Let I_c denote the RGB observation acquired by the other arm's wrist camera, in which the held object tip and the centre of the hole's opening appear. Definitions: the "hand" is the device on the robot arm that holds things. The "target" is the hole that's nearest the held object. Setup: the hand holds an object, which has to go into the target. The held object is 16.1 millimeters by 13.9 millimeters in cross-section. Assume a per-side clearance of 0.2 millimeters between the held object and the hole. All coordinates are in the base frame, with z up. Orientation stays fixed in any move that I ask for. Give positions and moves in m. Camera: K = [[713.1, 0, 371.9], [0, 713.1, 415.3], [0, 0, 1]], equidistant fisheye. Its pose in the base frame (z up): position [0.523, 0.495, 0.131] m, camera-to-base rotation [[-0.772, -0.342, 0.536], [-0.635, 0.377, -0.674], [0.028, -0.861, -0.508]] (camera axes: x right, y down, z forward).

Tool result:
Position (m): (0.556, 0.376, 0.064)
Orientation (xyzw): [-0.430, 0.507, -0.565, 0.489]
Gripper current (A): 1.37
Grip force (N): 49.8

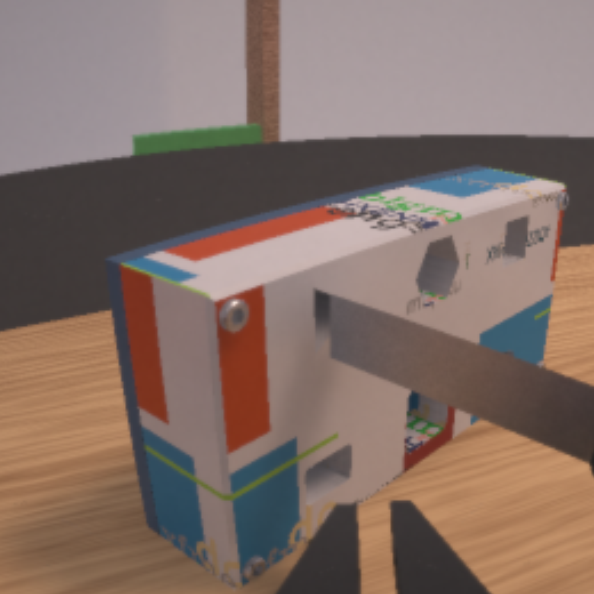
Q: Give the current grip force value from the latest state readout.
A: 49.8 N
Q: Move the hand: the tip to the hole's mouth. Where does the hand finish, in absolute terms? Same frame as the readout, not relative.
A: (0.560, 0.376, 0.064)
